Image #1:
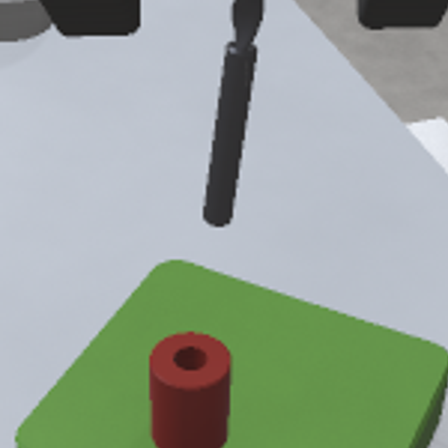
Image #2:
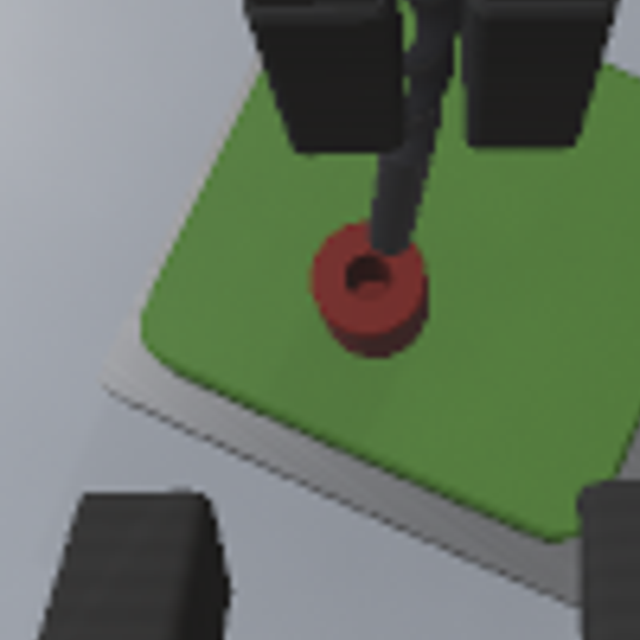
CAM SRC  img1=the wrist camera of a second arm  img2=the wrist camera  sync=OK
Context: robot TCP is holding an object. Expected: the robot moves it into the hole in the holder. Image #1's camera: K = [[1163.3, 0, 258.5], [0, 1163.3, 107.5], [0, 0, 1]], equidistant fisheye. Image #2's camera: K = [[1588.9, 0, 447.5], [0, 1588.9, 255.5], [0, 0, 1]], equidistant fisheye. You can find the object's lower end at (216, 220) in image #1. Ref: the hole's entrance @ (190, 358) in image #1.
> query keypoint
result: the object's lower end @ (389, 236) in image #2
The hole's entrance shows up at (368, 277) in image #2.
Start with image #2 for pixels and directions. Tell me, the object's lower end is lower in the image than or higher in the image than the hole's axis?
lower
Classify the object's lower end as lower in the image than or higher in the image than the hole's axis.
lower
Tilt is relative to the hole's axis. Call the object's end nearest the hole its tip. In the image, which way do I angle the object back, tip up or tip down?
Tip up
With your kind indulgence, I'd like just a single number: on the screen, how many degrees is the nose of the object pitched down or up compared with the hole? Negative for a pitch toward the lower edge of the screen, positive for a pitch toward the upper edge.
-3°
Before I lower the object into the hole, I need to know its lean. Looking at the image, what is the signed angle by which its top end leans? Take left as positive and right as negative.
-5°
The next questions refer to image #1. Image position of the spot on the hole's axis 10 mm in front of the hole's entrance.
(191, 319)
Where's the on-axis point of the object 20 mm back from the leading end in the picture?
(232, 115)
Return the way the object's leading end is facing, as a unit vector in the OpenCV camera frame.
[-0.14, 0.87, 0.48]
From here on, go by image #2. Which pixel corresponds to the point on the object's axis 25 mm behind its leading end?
(404, 163)
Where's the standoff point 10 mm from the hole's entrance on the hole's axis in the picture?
(364, 261)
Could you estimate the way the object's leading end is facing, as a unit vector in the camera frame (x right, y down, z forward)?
[-0.09, 0.26, 0.96]
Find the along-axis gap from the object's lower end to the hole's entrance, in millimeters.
34.6
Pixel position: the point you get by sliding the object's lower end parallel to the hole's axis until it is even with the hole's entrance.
(398, 296)
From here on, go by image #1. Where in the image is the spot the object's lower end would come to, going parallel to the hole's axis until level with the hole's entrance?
(211, 368)
